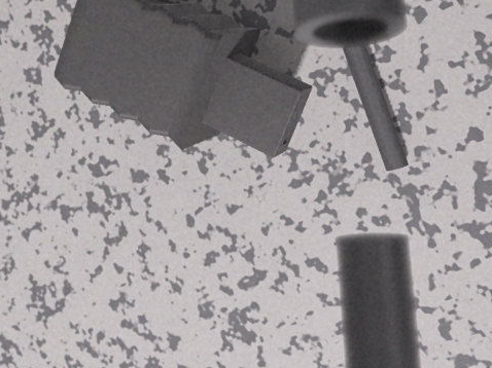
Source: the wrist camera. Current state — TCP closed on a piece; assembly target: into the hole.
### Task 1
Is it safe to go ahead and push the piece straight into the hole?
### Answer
Yes. It's lined up and straight, so guide it straight in.
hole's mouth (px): (350, 30)
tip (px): (371, 237)
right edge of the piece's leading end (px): (407, 236)
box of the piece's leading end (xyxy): [336, 233, 407, 240]
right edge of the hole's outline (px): (388, 27)
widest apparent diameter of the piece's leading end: 71 px
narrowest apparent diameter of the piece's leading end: 7 px
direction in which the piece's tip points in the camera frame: [0.01, -0.96, 0.29]
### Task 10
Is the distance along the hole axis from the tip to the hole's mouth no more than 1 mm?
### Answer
no
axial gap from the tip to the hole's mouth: 18.7 mm
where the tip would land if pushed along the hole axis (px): (354, 30)
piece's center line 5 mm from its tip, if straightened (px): (376, 297)
